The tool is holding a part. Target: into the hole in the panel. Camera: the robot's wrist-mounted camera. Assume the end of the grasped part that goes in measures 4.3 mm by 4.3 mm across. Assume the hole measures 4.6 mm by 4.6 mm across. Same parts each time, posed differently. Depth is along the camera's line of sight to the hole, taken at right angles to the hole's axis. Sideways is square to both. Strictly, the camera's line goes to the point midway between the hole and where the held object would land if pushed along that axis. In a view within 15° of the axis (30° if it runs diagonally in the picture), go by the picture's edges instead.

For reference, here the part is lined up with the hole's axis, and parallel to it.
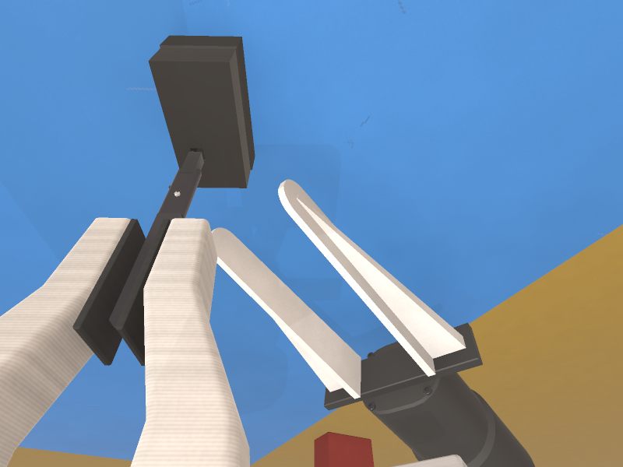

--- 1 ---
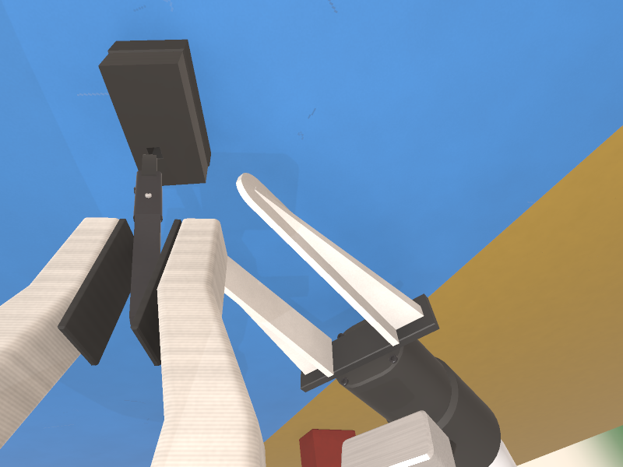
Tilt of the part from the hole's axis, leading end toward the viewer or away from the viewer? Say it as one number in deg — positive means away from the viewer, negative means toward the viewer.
5
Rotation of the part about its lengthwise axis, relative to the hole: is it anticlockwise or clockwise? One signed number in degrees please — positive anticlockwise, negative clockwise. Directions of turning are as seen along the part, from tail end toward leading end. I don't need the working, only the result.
-13
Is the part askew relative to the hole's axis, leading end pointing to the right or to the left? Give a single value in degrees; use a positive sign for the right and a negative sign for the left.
-8

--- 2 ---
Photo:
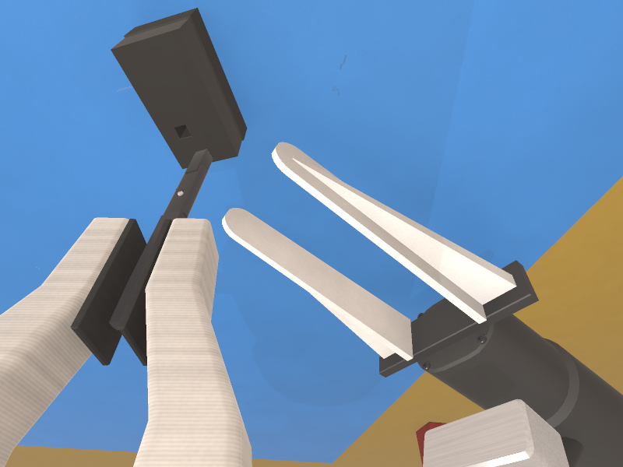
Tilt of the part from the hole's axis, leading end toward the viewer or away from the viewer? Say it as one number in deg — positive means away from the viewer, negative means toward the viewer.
-2
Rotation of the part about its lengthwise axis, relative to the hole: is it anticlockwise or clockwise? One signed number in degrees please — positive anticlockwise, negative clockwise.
5
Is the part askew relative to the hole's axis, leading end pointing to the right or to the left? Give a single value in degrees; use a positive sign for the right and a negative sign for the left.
2

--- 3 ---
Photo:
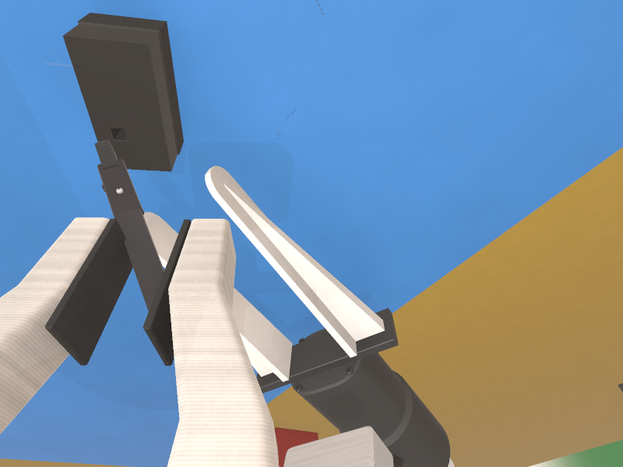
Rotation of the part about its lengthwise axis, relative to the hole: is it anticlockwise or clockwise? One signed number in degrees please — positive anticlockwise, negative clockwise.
6
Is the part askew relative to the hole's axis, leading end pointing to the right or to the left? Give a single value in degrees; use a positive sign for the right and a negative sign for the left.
-26

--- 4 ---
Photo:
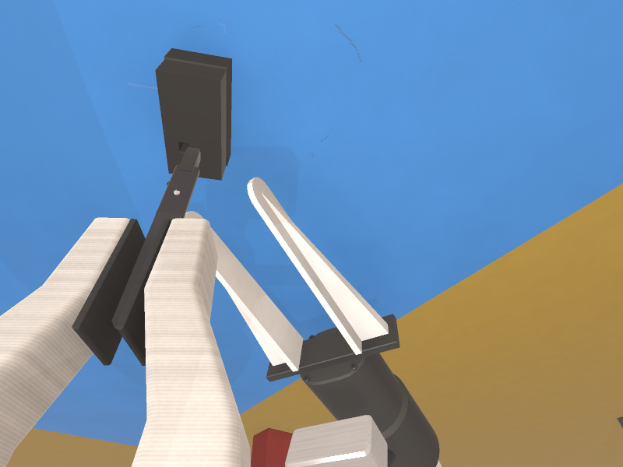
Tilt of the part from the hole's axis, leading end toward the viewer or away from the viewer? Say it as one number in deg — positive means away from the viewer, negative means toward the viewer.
-1
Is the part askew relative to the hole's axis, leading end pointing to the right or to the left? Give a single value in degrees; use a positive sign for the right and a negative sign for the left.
-2

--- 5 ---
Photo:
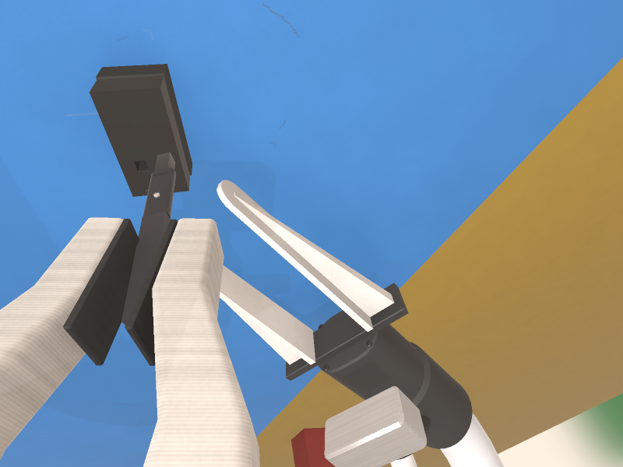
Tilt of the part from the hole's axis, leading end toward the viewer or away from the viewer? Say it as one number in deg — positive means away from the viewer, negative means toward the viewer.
0
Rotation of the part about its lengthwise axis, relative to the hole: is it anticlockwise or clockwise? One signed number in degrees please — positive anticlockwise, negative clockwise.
10
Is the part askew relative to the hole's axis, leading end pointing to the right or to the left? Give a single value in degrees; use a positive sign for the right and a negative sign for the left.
0

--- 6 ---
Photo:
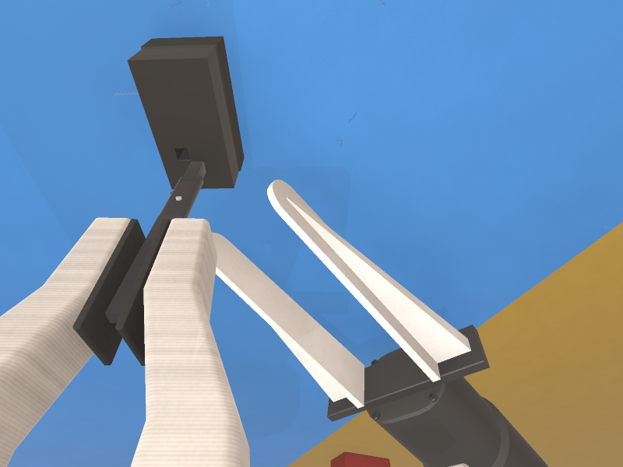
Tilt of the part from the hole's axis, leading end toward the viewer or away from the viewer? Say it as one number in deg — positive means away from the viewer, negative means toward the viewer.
2
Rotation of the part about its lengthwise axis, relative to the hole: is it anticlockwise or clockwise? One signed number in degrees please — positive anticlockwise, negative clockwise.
-2
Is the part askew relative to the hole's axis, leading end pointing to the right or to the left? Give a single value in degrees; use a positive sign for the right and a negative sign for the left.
1

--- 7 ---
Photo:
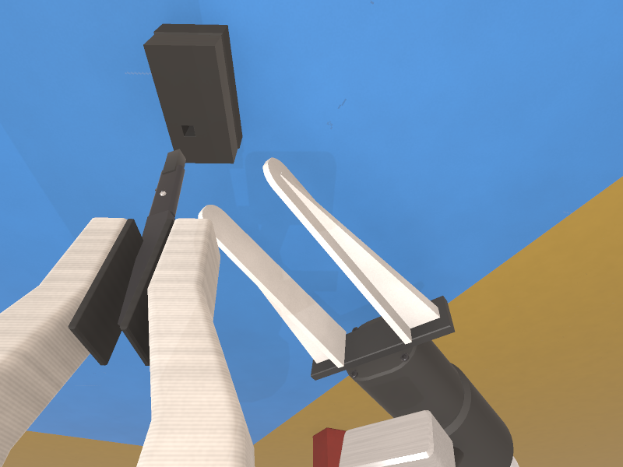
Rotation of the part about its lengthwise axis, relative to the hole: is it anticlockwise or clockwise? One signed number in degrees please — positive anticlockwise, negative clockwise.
16
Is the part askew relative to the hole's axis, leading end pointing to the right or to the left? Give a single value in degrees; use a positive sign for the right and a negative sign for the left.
-6
